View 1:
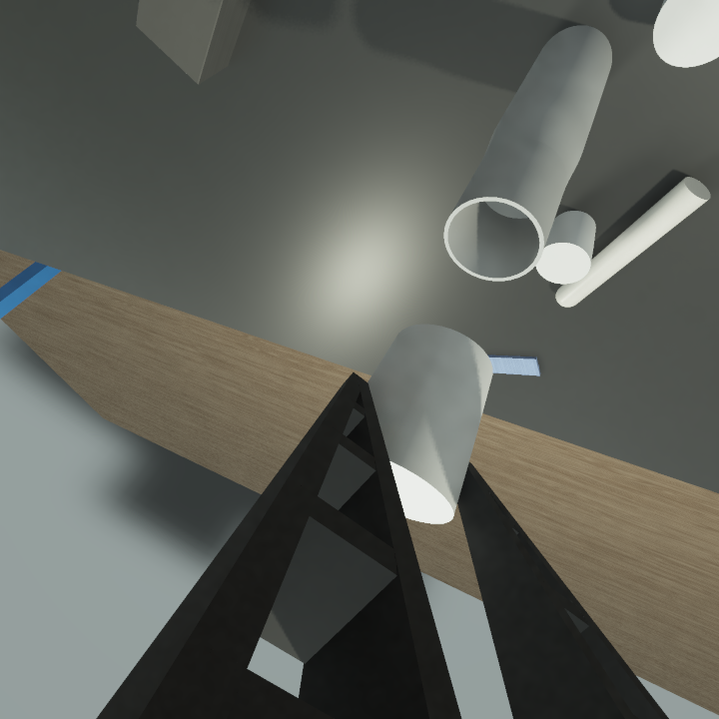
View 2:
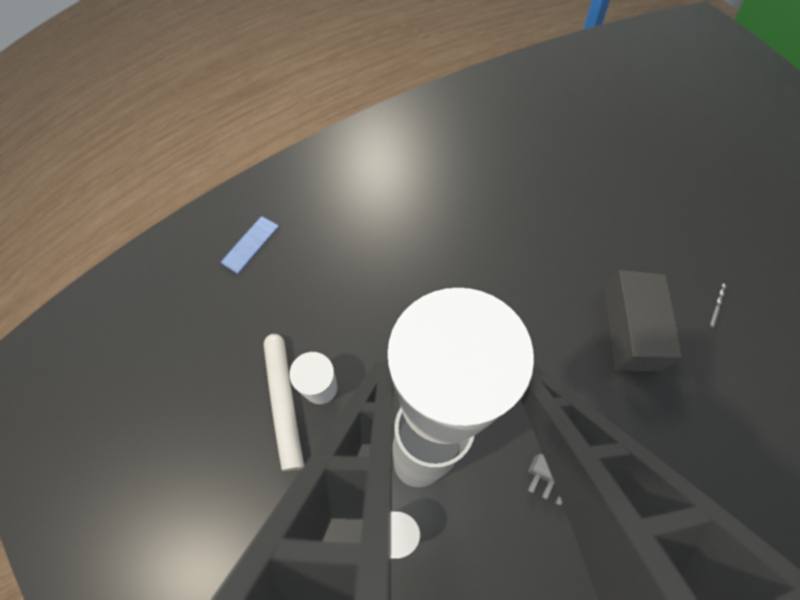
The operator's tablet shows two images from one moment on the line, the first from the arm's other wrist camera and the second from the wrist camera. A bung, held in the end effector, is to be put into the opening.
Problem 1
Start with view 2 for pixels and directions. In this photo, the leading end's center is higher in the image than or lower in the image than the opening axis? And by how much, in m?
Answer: 0.001 m lower

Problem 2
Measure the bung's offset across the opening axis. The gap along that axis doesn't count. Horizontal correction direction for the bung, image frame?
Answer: right
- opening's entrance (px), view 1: (491, 242)
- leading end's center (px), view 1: (441, 360)
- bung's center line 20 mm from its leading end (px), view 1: (414, 422)
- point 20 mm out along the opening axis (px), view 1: (473, 280)
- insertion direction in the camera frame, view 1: [0.44, -0.72, 0.53]
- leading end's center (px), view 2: (446, 398)
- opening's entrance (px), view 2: (435, 427)
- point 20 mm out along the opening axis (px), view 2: (439, 417)
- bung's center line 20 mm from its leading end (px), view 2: (453, 377)
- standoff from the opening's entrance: 0.053 m
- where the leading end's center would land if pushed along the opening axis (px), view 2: (433, 429)
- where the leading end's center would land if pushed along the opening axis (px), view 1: (495, 242)
